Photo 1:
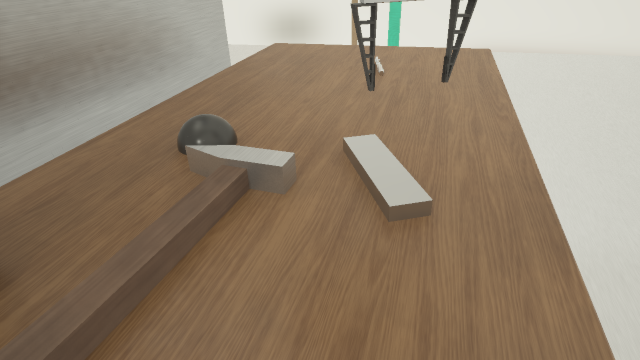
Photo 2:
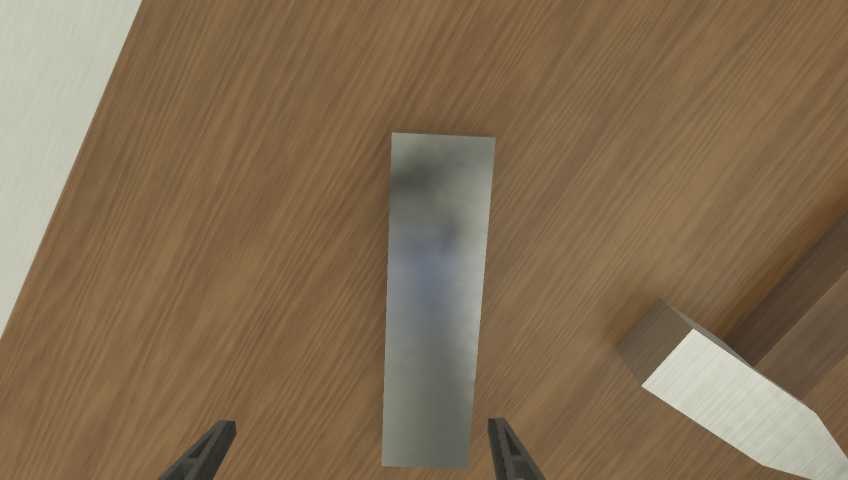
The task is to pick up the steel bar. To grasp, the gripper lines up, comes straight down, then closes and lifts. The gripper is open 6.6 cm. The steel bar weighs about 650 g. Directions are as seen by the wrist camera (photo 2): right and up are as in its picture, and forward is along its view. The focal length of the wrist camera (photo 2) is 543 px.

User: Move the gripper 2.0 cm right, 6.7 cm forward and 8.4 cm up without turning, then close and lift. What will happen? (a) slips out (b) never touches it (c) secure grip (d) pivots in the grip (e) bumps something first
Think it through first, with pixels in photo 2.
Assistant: Open fingertips: (347, 150) and (518, 148)
Their height above the table: 0.3 cm
Way in: clear.
The fingers overlap it by 1.2 cm from their tips.
Width at the pads: 3.7 cm
Once gripped, the pads press on it head-on.
Weight: about 650 g
Center of mass: (432, 309), 6.5 cm horizontally from the middle of where it's gripped
That's more twist than the pads can resist.
Answer: d

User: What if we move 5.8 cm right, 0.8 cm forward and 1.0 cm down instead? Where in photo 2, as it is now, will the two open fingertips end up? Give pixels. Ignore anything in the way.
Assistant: (453, 454) and (692, 451)

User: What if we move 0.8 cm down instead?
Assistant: (236, 457) and (487, 455)

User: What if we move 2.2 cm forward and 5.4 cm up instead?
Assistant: (261, 224) and (479, 222)

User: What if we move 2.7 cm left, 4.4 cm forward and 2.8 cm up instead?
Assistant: (202, 302) and (394, 300)

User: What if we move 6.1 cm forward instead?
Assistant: (292, 370) and (468, 368)

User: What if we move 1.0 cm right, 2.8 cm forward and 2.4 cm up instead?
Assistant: (299, 320) and (508, 318)

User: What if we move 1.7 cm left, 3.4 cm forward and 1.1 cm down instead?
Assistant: (218, 423) and (421, 421)
